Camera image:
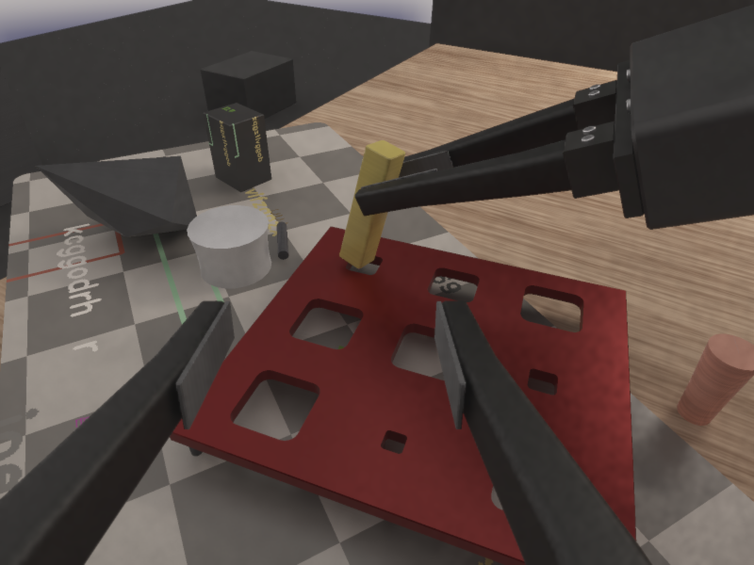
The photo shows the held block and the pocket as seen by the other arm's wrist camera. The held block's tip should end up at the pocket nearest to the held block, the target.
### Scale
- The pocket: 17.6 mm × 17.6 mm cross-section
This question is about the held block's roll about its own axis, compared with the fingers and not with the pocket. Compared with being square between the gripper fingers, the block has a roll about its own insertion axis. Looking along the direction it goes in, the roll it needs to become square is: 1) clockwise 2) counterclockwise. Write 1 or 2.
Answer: 2

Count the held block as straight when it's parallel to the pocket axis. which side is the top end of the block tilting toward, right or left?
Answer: right

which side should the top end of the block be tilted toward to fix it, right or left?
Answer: left

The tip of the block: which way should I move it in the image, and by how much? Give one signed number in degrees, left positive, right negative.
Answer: -12°

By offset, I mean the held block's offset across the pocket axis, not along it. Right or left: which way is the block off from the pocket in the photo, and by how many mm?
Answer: Left, 4.4 mm

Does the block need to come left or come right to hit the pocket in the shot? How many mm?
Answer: Right, 4.4 mm

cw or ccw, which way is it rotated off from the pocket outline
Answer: cw

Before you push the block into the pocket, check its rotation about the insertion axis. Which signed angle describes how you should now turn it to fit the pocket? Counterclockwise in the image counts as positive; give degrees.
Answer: +17°

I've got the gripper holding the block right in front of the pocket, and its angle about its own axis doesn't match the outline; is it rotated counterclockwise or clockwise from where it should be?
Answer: It's rotated 17° clockwise from where it should be.
